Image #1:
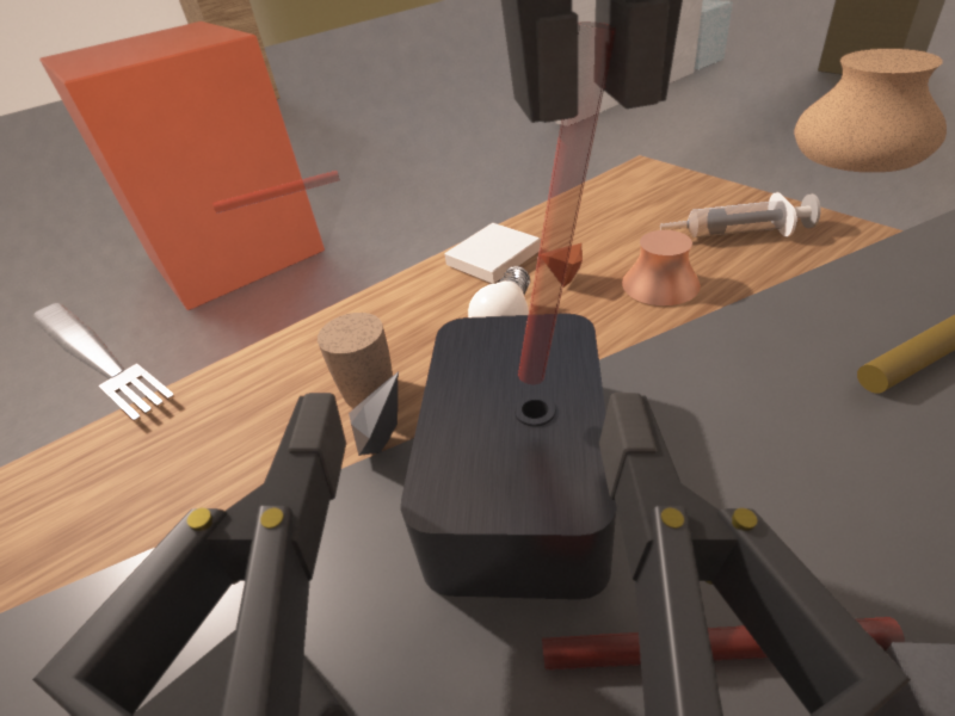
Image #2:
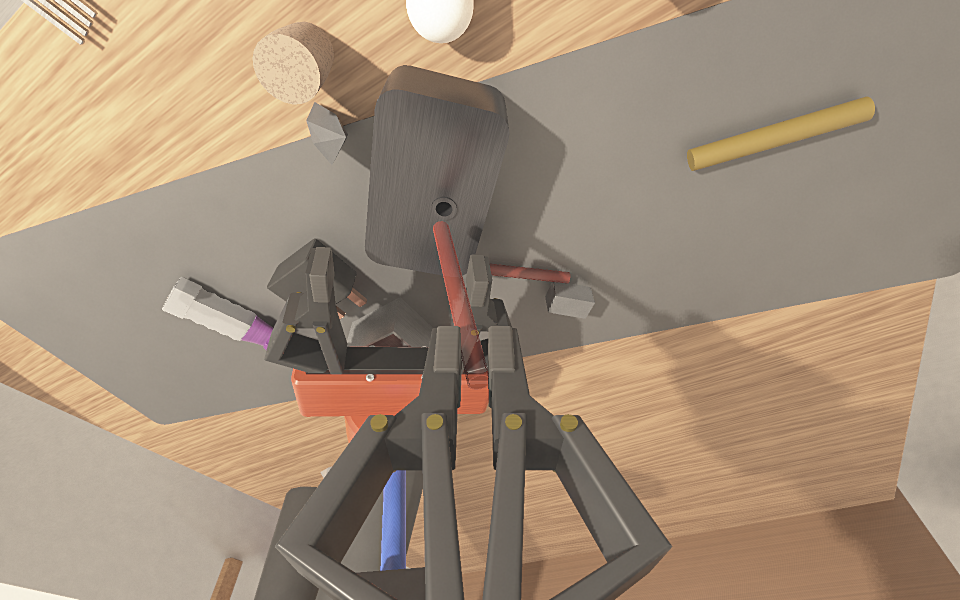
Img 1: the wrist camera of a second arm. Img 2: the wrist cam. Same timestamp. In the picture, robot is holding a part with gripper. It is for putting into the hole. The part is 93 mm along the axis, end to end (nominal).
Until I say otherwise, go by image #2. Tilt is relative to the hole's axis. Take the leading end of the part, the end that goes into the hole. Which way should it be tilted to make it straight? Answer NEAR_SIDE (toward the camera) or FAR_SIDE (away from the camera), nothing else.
NEAR_SIDE

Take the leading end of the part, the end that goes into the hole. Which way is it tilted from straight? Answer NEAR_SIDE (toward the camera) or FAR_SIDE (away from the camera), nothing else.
FAR_SIDE

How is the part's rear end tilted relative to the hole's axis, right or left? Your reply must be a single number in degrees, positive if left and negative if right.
-11

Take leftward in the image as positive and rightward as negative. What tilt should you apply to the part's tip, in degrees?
-11°

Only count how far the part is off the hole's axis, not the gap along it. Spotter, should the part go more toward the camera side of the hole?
Yes

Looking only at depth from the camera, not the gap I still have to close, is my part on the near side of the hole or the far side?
It's on the far side.
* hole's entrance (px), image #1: (534, 408)
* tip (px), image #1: (531, 376)
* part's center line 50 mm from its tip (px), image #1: (560, 222)
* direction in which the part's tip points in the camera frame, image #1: [-0.08, 0.78, 0.62]
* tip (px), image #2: (440, 228)
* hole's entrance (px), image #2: (444, 209)
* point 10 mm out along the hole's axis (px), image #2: (442, 220)
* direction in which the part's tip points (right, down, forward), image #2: [-0.20, -0.66, 0.72]
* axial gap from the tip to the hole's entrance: 15 mm
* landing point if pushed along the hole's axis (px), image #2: (442, 210)
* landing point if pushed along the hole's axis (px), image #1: (533, 411)

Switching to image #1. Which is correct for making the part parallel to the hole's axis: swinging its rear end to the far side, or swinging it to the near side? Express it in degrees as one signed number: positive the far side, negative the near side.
-2

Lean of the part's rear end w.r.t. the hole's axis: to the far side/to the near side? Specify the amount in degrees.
far side, 2°
